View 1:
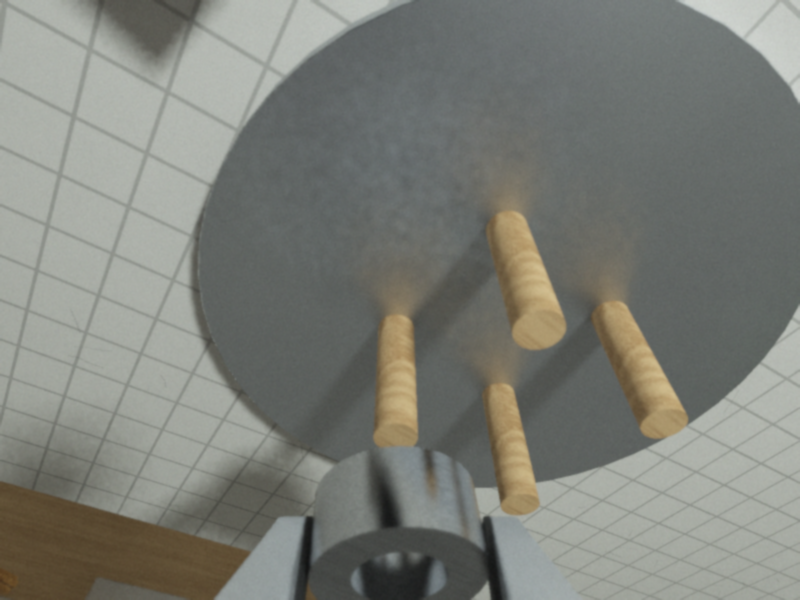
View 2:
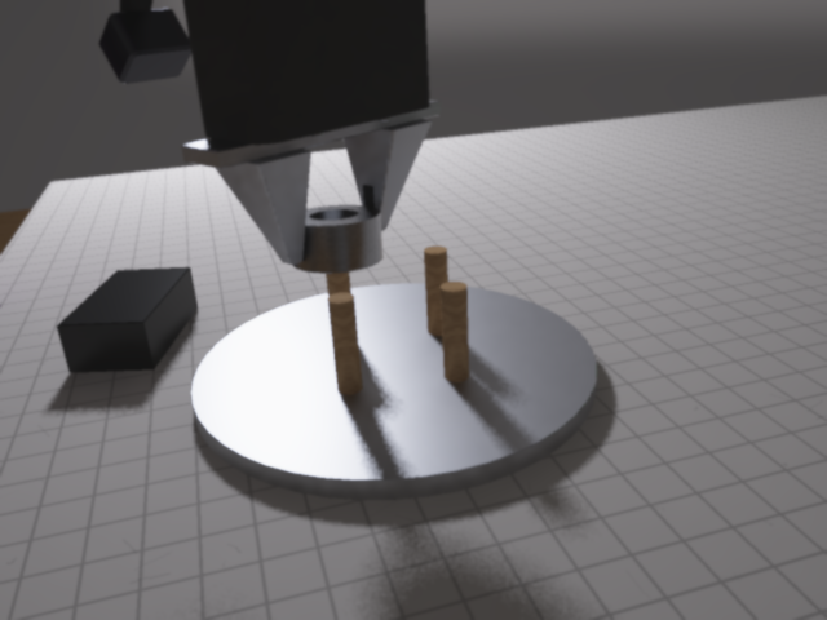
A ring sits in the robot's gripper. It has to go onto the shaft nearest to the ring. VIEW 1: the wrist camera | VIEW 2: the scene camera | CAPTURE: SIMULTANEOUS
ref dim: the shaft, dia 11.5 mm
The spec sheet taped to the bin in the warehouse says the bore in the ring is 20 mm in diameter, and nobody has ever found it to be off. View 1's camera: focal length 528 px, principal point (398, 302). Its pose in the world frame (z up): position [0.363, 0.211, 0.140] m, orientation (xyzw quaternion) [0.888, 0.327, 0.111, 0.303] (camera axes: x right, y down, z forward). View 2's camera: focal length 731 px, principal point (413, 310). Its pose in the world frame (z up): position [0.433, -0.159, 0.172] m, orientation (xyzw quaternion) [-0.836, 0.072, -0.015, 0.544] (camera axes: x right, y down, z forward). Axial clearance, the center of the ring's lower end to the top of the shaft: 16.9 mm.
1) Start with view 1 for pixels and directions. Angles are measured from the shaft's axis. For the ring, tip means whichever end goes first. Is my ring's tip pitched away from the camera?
Yes.
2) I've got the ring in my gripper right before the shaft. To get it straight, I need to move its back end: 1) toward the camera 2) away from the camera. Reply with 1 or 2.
2
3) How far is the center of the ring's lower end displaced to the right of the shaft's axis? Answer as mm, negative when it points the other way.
0.0
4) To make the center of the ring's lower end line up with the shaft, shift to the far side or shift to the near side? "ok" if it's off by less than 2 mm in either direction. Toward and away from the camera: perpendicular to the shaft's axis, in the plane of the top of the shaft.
ok
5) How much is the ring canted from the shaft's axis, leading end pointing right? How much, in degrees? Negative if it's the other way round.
-3
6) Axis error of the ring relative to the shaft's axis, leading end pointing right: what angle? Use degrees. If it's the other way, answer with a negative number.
-3
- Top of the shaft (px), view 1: (395, 437)
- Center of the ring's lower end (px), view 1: (395, 497)
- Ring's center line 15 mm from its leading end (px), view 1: (398, 559)
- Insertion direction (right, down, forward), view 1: [0.00, -0.61, 0.79]
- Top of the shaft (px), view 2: (340, 297)
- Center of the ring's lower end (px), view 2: (337, 260)
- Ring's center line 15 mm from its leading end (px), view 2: (334, 224)
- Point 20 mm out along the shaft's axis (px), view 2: (336, 252)
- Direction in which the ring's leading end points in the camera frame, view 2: [0.05, 0.94, 0.34]
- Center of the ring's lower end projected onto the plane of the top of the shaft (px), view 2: (341, 298)
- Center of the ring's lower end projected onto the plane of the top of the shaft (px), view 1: (395, 439)
